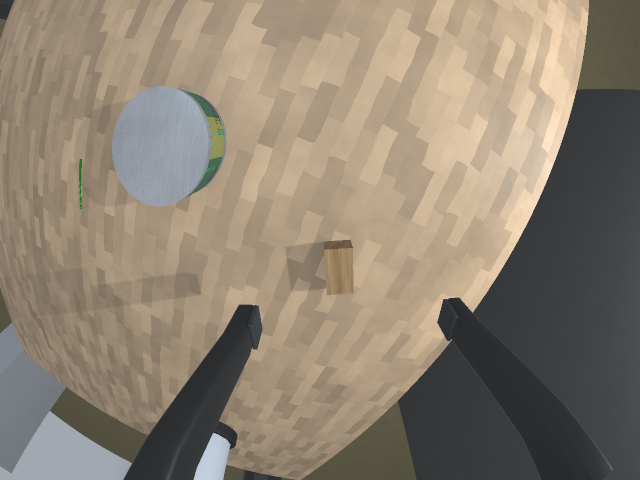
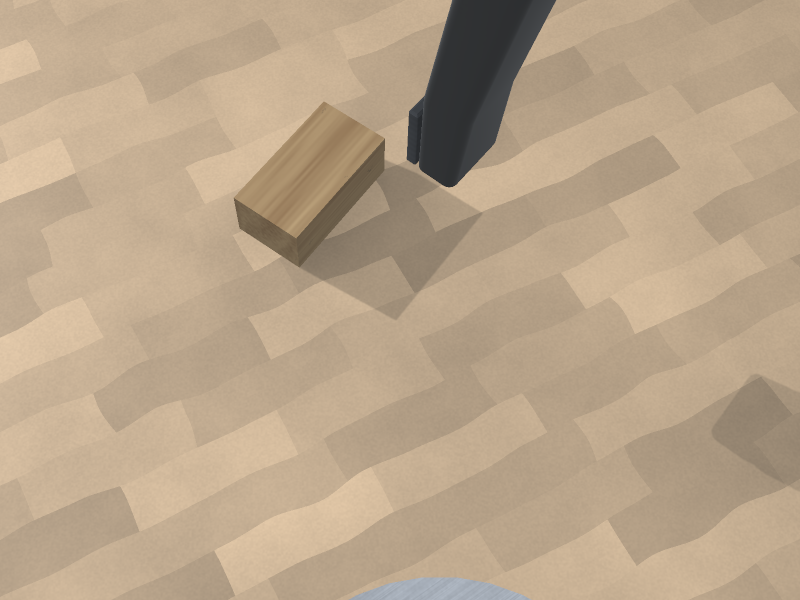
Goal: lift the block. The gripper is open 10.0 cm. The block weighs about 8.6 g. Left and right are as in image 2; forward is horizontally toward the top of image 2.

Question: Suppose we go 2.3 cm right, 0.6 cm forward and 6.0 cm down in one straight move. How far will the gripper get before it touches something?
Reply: All the way
